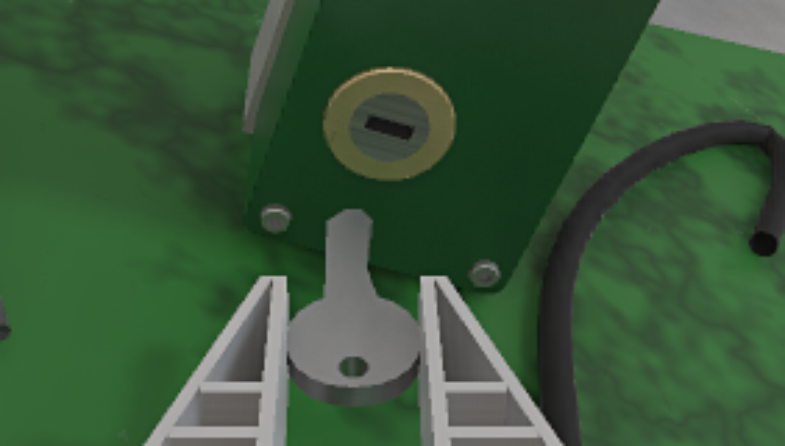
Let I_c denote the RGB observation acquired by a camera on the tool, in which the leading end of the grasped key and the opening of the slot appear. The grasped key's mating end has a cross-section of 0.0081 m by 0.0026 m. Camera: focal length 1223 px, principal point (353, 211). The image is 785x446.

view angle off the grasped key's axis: 37°

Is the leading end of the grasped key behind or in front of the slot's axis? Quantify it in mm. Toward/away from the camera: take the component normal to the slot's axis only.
in front, 2.6 mm

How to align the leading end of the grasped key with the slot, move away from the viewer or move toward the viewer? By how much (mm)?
away, 2.6 mm
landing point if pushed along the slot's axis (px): (353, 115)

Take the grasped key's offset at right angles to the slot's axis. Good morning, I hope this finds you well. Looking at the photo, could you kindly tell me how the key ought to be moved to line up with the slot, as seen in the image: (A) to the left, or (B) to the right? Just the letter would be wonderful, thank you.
B
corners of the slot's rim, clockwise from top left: (369, 114), (415, 127), (409, 140), (363, 127)
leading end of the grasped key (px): (353, 216)

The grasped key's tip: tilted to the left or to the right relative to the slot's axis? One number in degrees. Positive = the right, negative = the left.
0

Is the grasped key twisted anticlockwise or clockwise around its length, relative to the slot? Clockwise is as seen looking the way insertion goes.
anticlockwise

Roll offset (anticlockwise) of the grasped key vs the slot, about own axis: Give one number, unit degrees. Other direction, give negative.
19
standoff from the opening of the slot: 28.6 mm

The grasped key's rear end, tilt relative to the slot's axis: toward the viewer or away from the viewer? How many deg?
0°
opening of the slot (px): (389, 127)
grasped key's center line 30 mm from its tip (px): (353, 351)
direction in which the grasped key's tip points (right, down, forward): [0.00, -0.60, 0.80]
